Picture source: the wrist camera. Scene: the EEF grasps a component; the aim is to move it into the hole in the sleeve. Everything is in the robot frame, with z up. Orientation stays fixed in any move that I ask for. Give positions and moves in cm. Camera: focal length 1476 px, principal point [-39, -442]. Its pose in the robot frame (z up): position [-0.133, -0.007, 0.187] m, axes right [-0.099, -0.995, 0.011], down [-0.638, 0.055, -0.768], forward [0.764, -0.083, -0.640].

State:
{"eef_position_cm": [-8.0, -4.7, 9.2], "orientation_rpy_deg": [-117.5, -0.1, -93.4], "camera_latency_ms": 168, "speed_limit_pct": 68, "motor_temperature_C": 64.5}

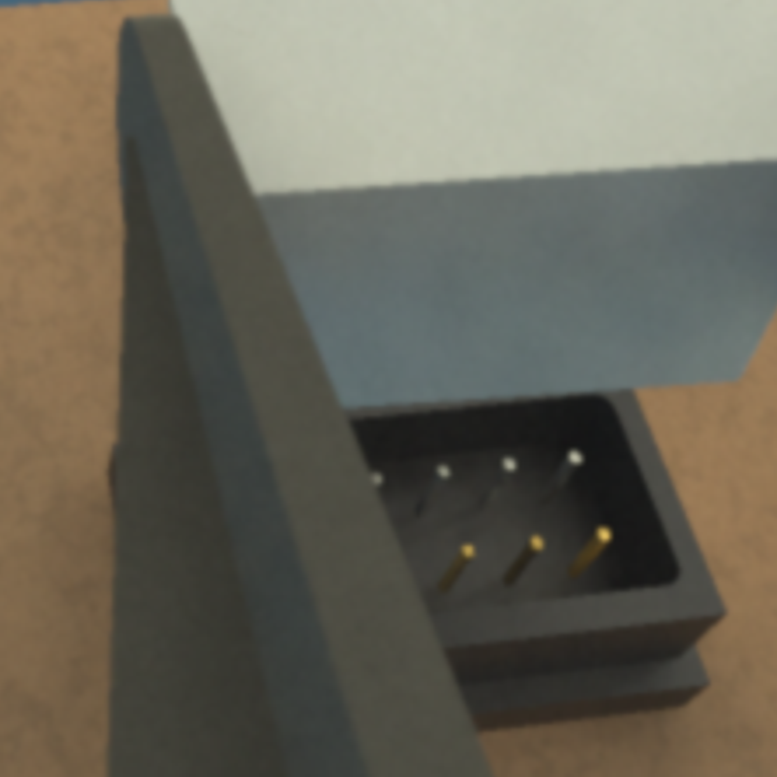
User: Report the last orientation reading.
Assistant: [-117.5, -0.1, -93.4]
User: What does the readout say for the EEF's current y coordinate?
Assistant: -4.7 cm
